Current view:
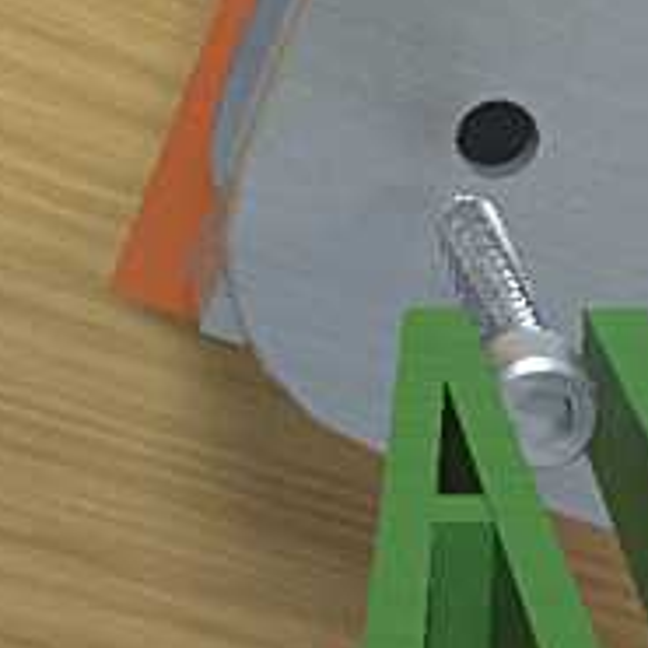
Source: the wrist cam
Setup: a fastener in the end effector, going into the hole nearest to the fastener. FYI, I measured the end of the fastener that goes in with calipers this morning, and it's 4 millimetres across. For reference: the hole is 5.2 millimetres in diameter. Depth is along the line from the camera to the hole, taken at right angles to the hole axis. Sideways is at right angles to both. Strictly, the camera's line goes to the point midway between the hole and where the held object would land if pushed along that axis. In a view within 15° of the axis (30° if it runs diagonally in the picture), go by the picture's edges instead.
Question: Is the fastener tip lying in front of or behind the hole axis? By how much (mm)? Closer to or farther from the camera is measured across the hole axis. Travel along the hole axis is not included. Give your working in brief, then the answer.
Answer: Tip at (468, 225), hole at (497, 139)
Gap along the axis ≈ 7.1 mm
Pushed straight in, it lands at (450, 180)
Its miss has a component of 21.1 px away from the viewer
Scale that way ≈ 15.12 px/mm
Offset = 21.1 / 15.12 = 1.4 mm
So: 1.4 mm behind
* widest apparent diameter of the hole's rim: 83 px
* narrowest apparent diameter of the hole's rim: 77 px
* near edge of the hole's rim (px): (482, 103)
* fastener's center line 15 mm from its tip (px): (509, 335)
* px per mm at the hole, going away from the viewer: 15.2
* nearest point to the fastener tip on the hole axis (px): (516, 182)
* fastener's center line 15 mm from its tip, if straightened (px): (509, 335)
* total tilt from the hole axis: 0 degrees
